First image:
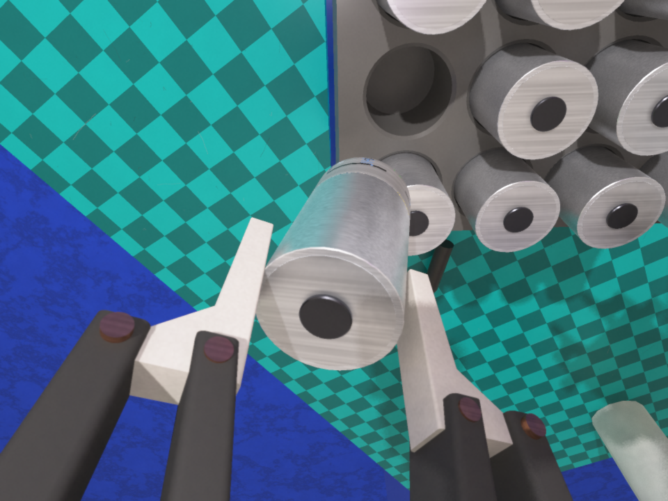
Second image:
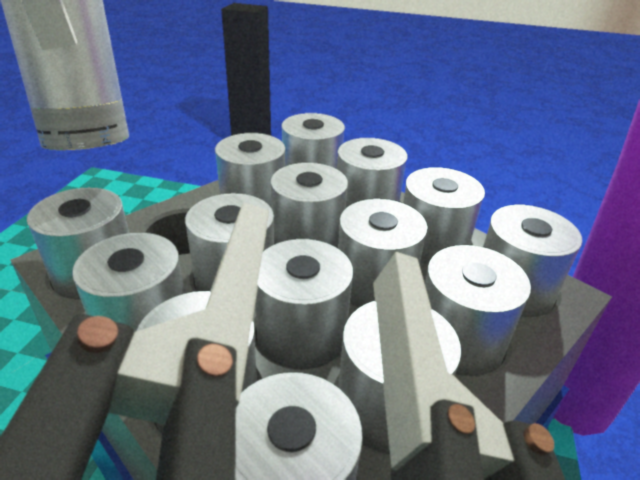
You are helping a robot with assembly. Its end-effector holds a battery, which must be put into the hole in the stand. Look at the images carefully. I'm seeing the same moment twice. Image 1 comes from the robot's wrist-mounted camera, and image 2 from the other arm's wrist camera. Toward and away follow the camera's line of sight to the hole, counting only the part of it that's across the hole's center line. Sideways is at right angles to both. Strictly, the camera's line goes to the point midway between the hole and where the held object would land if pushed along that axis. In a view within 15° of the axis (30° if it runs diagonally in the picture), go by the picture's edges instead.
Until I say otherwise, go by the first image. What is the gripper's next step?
Tilt the battery's tail end 9.0 degrees right and 10.1 degrees farther from the camera, pivoting on its tip. Shift the battery 30 mm right and 14 mm closer to the camera. Then guide it straight in.
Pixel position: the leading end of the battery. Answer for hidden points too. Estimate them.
[361, 204]
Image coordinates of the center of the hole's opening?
[409, 94]
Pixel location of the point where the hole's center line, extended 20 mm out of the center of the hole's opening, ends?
[419, 109]
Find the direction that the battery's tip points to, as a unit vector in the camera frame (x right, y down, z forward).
[0.19, -0.50, 0.85]
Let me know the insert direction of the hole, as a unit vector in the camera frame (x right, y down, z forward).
[-0.03, -0.59, 0.81]
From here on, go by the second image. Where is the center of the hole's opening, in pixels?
[182, 230]
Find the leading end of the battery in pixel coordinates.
[86, 141]
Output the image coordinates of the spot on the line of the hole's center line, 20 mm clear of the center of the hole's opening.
[176, 193]
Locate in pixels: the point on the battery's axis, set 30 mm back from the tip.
[68, 63]
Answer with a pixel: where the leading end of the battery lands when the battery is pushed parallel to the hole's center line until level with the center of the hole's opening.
[110, 228]
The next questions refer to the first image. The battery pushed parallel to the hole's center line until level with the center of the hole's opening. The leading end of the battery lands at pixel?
[353, 154]
